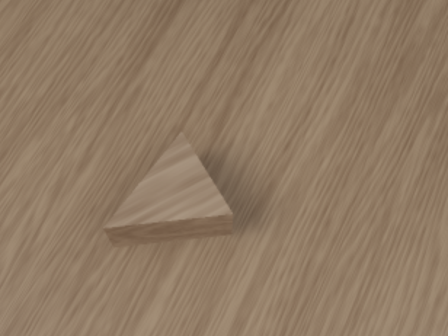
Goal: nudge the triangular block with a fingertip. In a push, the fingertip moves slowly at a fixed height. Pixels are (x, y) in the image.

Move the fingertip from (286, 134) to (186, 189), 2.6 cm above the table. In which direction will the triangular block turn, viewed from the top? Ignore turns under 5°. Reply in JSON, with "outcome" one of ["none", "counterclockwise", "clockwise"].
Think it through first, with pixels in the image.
In the image, it goes mostly left.
The center of mass is at (175, 201). Projected to the push's height, it's at (174, 196).
The push's line passes through the center of mass.
Pushing left, through the center of mass, slides it with almost no turn.
Answer: {"outcome": "none"}
